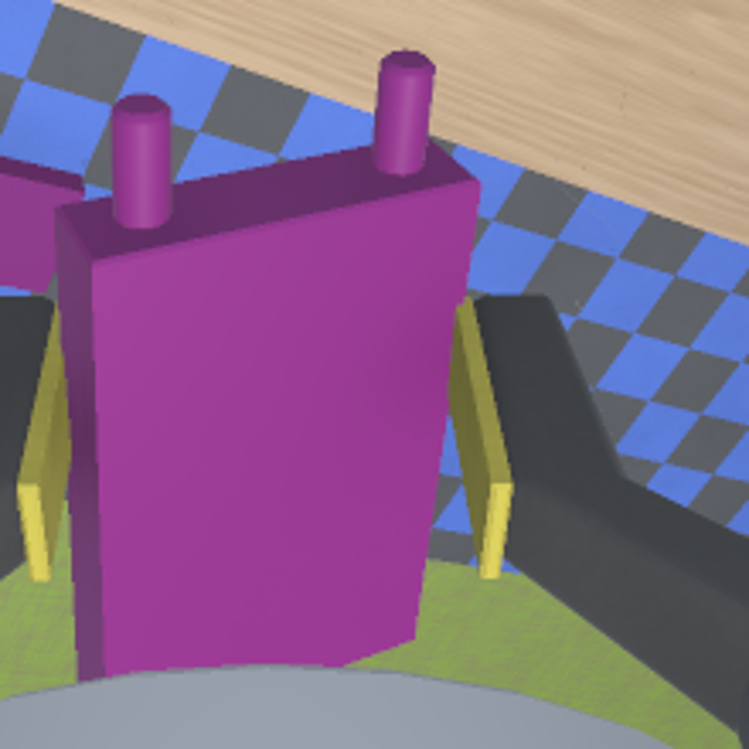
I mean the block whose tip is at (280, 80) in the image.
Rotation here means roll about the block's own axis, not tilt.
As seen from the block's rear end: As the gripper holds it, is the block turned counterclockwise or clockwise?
clockwise
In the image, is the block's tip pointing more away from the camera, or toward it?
toward
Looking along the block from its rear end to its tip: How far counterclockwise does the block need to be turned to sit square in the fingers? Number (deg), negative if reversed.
25
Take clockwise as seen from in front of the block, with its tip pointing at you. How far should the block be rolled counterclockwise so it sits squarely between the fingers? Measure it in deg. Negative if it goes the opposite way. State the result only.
-25
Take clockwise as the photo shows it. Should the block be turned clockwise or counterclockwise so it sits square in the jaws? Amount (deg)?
clockwise, 25°
